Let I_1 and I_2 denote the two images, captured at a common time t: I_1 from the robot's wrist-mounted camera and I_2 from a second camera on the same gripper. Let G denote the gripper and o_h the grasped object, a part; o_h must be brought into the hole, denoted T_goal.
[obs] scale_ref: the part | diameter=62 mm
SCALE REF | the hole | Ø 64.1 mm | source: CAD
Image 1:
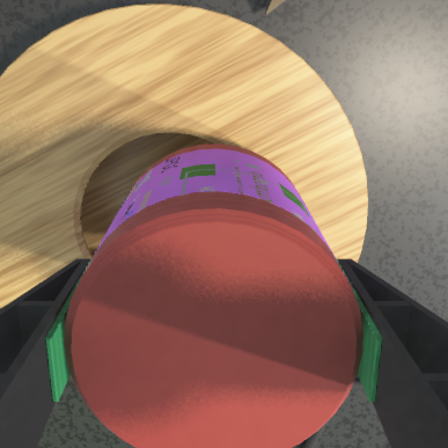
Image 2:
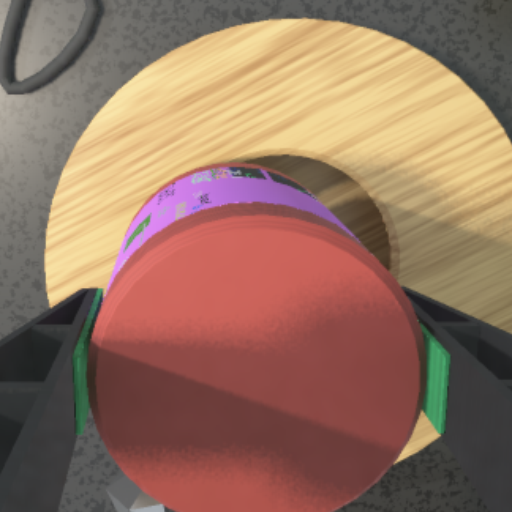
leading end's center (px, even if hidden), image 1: [213, 233]
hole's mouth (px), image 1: [171, 223]
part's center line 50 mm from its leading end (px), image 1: [213, 319]
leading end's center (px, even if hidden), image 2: [230, 271]
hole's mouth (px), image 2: [280, 265]
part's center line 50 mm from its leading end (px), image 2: [249, 352]
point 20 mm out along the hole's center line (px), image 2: [292, 289]
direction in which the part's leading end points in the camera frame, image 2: [0.02, -0.18, 0.98]
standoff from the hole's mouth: 7.0 mm
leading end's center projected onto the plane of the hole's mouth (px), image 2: [229, 263]
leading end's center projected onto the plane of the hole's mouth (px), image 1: [213, 225]
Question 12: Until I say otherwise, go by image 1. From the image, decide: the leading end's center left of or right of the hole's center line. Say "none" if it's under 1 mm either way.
right
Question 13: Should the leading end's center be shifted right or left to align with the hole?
left
